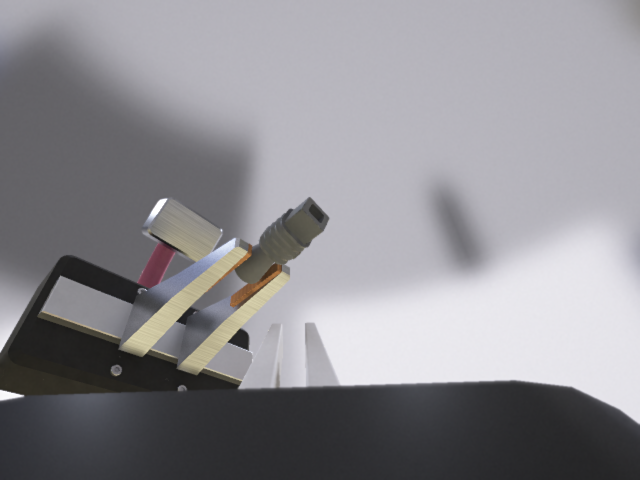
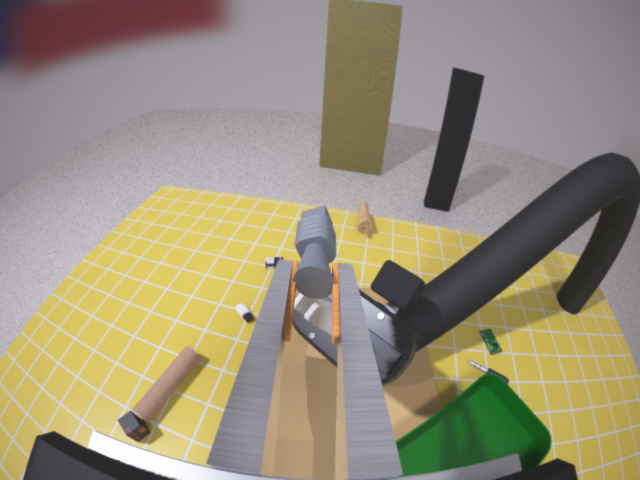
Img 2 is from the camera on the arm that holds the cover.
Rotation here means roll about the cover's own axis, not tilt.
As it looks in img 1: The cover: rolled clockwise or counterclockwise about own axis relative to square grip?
clockwise

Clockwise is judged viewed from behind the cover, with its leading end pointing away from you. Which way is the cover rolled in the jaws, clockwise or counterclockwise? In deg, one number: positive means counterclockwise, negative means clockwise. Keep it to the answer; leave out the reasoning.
23

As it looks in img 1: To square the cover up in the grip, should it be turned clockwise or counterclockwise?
counterclockwise
